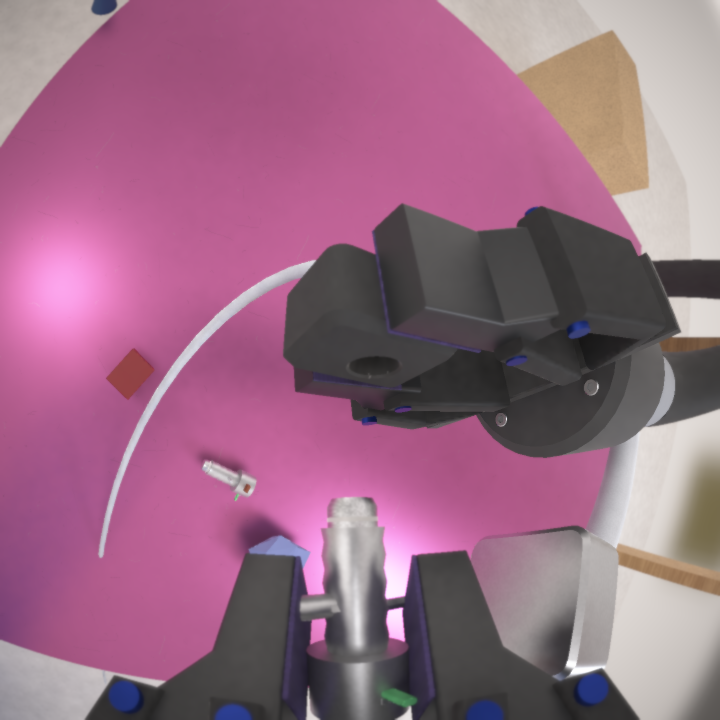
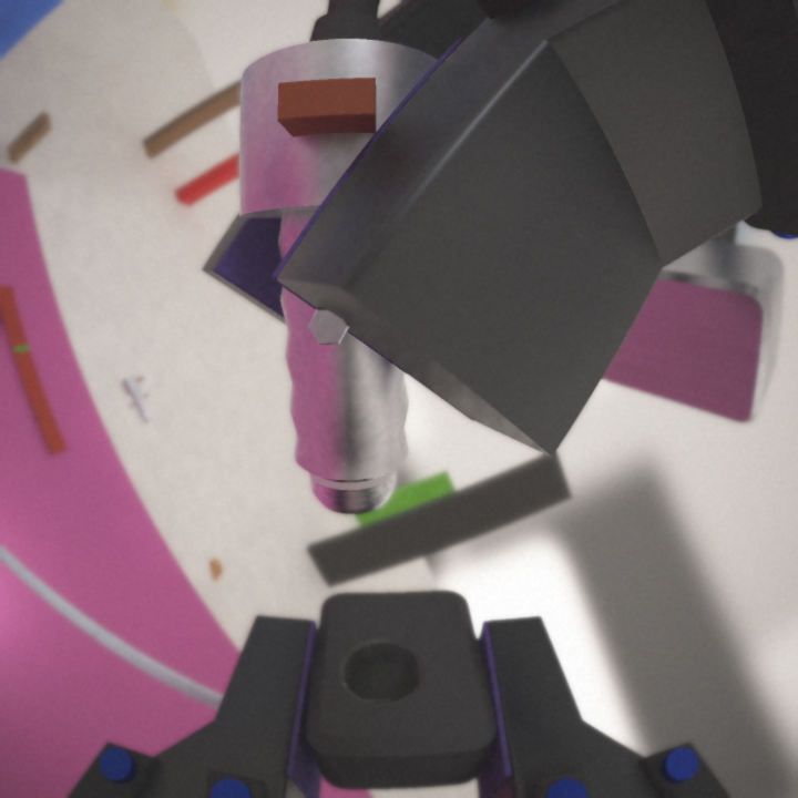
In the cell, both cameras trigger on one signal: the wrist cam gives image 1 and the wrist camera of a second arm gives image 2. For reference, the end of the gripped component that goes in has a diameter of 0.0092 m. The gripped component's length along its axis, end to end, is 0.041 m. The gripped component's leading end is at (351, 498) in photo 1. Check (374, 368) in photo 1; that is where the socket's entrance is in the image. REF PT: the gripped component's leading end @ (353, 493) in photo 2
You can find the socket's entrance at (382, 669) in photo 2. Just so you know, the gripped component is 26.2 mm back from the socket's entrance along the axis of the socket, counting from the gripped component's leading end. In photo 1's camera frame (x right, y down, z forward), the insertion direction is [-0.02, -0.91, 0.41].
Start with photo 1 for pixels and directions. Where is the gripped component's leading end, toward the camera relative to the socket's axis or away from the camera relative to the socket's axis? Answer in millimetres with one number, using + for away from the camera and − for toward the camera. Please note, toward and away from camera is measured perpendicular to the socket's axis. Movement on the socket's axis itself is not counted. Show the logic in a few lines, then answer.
Photo 1: tip at (351, 498), socket at (374, 368)
Photo 2: tip at (353, 493), socket at (382, 669)
Let g be the gap along the axis, d the offset away from photo 1's camera, and s the offset to the right in photo 1
s ≈ -5.0 mm
In photo 1 it looks 23.8 mm out along the axis: 0.92 g + 0.39 d + 0.01 s = 23.8
In photo 2 it looks -2.2 mm across the axis (right is positive): -0.85 d + 0.53 s = -2.2
Solving: g = 26.1 mm, d = -0.5 mm
Final answer: -0.5
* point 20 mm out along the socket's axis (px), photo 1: (378, 465)
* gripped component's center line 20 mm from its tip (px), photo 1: (355, 605)
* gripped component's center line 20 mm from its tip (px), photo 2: (345, 305)
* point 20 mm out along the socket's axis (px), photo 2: (376, 564)
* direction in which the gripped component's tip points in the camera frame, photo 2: [0.00, 0.93, 0.36]
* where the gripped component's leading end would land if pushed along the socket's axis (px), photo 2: (365, 644)
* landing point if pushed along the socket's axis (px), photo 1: (349, 367)
